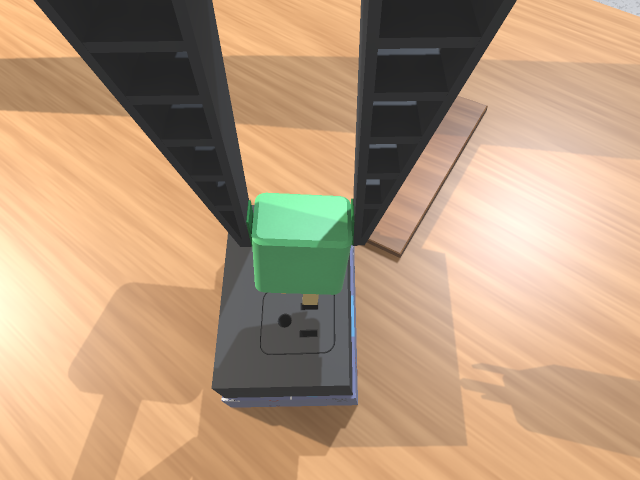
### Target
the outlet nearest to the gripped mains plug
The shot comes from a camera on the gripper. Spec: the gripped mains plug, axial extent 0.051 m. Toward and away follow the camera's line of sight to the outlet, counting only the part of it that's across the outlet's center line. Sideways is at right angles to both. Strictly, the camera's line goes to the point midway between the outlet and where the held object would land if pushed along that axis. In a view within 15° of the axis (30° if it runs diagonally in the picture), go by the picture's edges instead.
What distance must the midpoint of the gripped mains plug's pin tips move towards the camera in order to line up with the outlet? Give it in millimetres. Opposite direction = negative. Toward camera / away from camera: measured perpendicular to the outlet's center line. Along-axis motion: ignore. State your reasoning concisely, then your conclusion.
Tip at [297, 290], outlet at [297, 320]
Gap along the axis ≈ 17.9 mm
Pushed straight in, it lands at [304, 305]
Its miss has a component of 10.7 px away from the camera
Scale that way ≈ 2.05 px/mm
Offset = 10.7 / 2.05 = 5.2 mm
=> 5.2
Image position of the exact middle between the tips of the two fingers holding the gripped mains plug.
[302, 235]
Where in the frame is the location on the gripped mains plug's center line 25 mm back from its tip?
[300, 258]
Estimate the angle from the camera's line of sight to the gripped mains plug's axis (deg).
29
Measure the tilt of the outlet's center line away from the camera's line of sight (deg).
22
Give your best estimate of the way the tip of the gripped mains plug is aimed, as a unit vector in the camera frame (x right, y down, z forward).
[-0.08, 0.57, 0.82]
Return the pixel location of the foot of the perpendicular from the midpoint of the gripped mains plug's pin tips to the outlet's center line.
[290, 305]
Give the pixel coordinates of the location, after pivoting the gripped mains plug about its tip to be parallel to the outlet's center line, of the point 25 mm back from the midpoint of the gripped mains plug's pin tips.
[287, 264]
